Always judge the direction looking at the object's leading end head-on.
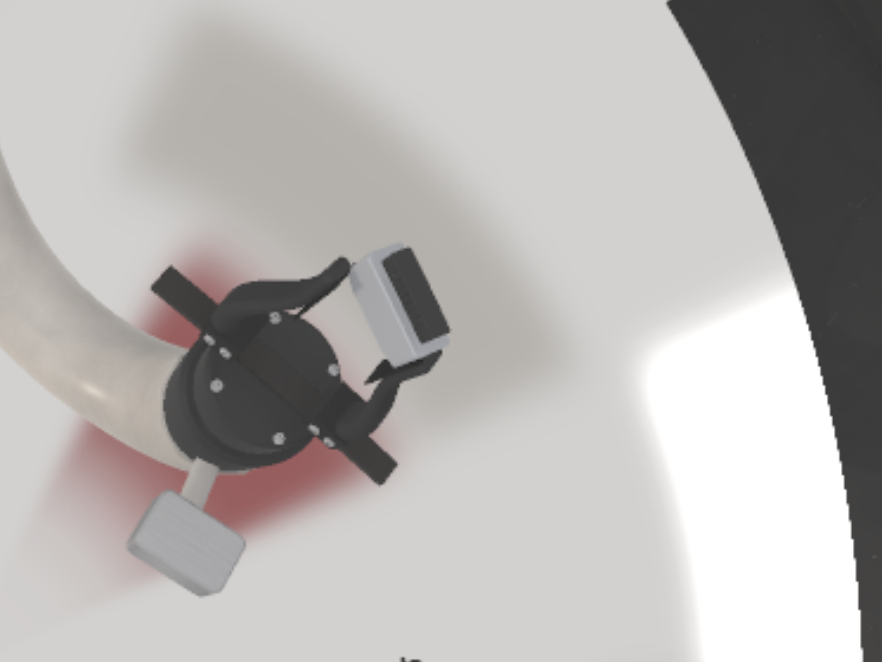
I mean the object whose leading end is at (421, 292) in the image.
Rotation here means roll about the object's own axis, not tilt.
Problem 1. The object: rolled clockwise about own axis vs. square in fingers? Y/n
Yes
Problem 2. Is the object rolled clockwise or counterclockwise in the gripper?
Clockwise
